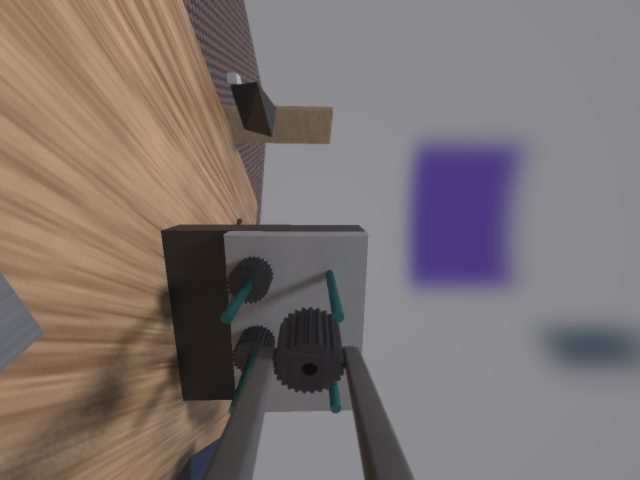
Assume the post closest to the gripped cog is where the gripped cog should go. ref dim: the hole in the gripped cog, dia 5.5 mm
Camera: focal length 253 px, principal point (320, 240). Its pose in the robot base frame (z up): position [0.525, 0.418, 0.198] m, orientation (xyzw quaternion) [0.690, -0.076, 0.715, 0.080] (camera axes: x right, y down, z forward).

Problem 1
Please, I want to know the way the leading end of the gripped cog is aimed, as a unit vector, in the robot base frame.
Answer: [0.98, 0.18, 0.00]
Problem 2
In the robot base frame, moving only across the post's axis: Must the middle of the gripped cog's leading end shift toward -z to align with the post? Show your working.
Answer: Move to the right ≈ 11.9 mm, along [0.00, 0.10, 1.00]
Move further from the camera ≈ 0.6 mm, along [0.00, -1.00, 0.10]
z: 11.9 × 1.0 + 0.6 × 0.1 = 12.0 mm
Final answer: no
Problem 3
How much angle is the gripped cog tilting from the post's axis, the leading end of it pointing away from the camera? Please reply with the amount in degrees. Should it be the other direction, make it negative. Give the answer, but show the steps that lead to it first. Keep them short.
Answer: If it were straight, the gripped cog would be seen about 33° from end-on
It's seen about 43° from end-on
Its back end leans 43 - 33 = 10° further from the camera, so its leading end points nearer to the camera
Final answer: -10
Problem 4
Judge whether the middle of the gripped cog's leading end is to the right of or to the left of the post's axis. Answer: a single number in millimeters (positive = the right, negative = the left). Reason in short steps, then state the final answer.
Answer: Leading end at (309, 331), post at (338, 317)
Gap along the axis ≈ 9.0 mm
Pushed straight on, it lands at (309, 319)
Its miss has a component of 28.4 px to the left
Scale that way ≈ 2.39 px/mm
Offset = 28.4 / 2.39 = 11.9 mm
Final answer: -11.9
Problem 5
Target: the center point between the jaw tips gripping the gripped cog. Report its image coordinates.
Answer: (309, 350)
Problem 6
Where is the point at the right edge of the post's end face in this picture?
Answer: (344, 316)
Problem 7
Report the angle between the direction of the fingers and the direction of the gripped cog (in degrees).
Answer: 10°
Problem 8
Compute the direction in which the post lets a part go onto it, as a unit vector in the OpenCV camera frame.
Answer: [-0.03, -0.22, 0.97]
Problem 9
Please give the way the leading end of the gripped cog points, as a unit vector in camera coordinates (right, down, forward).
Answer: [-0.03, -0.39, 0.92]
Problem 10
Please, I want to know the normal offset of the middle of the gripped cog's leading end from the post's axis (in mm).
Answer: 11.9 mm
